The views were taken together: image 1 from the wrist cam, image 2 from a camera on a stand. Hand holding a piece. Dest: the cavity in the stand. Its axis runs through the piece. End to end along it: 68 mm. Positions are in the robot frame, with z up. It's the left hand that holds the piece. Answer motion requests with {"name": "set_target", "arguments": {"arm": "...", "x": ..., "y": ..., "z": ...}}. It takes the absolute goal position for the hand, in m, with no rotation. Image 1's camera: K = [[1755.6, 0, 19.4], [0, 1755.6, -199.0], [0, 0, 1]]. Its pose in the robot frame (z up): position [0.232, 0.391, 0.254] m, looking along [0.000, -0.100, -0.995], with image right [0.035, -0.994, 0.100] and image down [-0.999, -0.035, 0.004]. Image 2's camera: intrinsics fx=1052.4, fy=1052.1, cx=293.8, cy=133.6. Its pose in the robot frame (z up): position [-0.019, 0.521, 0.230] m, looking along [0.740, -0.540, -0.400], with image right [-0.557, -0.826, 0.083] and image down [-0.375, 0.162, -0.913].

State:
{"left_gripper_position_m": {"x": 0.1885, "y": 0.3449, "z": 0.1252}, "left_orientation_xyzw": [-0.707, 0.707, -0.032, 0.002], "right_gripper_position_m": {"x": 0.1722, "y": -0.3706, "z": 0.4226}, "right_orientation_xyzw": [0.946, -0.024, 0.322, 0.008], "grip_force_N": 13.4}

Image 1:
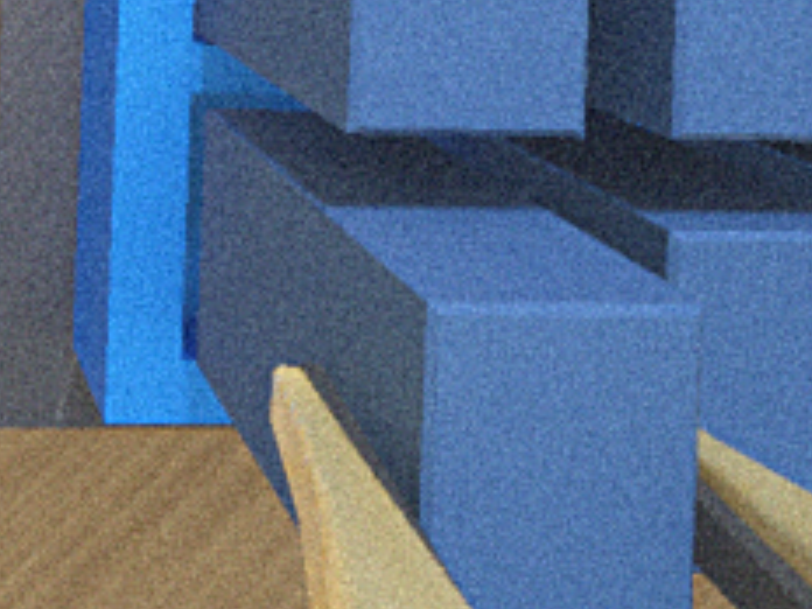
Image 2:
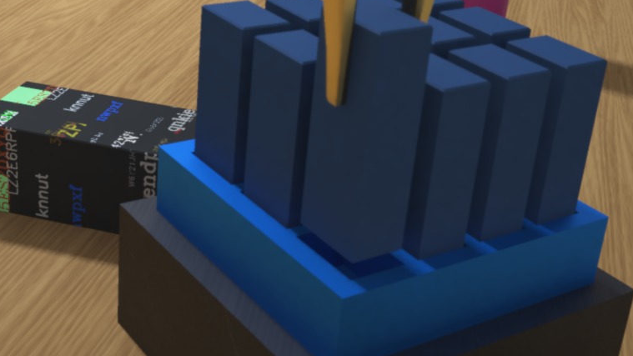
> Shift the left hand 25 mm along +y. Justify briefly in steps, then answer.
Now at {"x": 0.1885, "y": 0.3449, "z": 0.1252}
Move by {"x": 0.0000, "y": 0.0250, "z": 0.0000}
x: 0.1885 + 0.0000 = 0.1885
y: 0.3449 + 0.0250 = 0.3699
z: 0.1252 + 0.0000 = 0.1252
Answer: {"name": "set_target", "arguments": {"arm": "left", "x": 0.1885, "y": 0.3699, "z": 0.1252}}
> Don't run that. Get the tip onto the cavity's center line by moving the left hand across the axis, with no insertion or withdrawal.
{"name": "set_target", "arguments": {"arm": "left", "x": 0.1883, "y": 0.3446, "z": 0.1252}}
